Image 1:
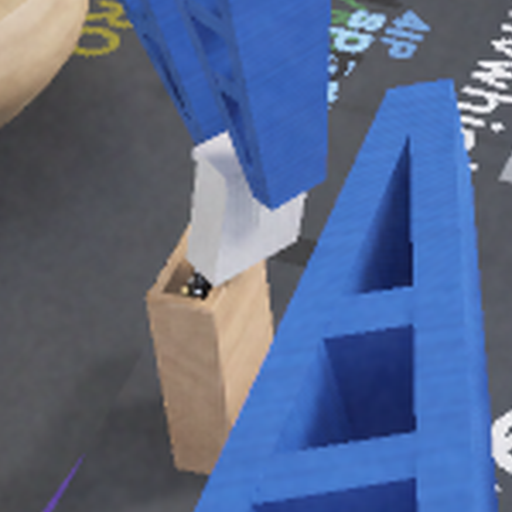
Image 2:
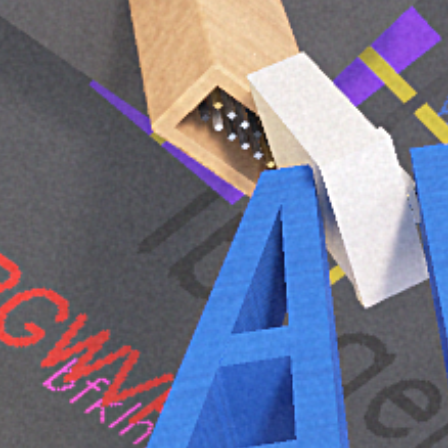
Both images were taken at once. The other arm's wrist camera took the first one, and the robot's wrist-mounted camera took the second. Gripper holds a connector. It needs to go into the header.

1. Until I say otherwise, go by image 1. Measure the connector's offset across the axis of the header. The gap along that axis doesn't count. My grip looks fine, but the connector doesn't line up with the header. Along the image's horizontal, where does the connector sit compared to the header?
To the right of it.
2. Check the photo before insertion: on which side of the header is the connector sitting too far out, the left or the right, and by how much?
The right, 5.5 mm
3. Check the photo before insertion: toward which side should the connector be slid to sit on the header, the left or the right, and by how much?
The left, 5.5 mm
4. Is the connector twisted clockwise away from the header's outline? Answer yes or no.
Yes
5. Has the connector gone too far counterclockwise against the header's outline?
No
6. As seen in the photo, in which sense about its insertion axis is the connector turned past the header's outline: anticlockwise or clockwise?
clockwise
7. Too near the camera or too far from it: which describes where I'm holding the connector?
Too near the camera.
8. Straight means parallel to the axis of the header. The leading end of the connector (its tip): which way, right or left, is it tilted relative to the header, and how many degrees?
Left, 10.0°
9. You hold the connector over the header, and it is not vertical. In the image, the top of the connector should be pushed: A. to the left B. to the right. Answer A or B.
A
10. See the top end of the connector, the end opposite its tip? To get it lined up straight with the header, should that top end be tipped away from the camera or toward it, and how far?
Away from the camera, 6.3 degrees.
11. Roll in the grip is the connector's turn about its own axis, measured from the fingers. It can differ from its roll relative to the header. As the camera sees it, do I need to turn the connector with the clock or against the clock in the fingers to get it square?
with
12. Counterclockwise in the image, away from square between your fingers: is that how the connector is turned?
Yes
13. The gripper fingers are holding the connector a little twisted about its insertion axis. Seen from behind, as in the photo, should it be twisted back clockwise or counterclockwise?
Clockwise
